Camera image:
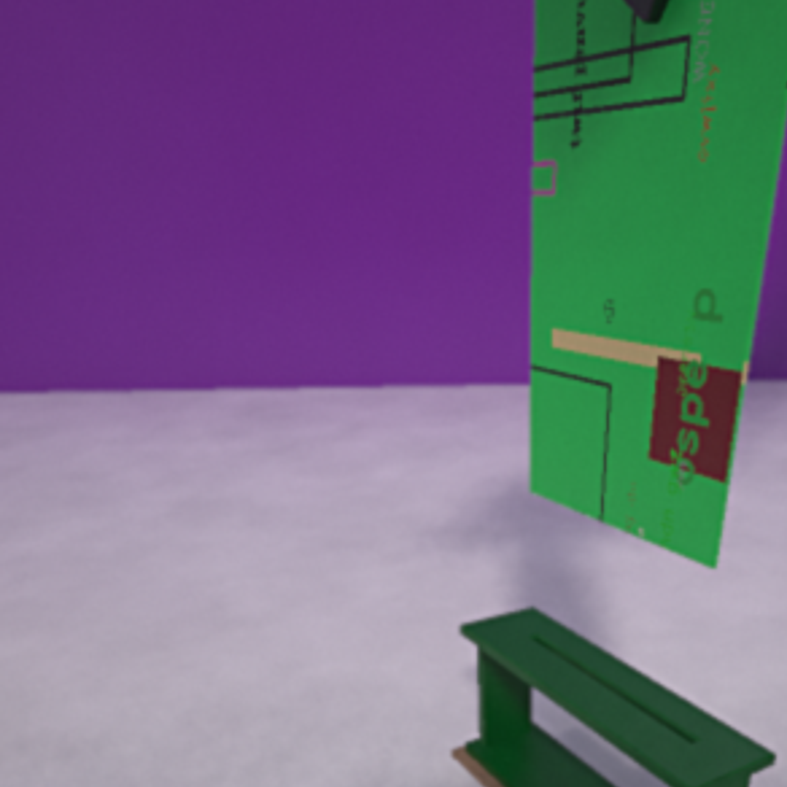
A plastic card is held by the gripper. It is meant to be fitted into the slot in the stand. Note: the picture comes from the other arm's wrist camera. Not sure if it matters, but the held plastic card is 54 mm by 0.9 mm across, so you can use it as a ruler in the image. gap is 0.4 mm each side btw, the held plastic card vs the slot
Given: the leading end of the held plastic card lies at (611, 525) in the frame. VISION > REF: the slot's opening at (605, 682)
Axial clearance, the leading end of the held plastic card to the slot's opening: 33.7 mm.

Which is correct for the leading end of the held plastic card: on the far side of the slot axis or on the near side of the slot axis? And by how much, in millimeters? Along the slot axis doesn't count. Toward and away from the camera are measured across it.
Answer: Near side, 0.5 mm
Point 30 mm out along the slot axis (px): (616, 544)
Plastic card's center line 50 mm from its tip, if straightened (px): (635, 198)
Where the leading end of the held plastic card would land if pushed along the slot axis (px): (600, 683)
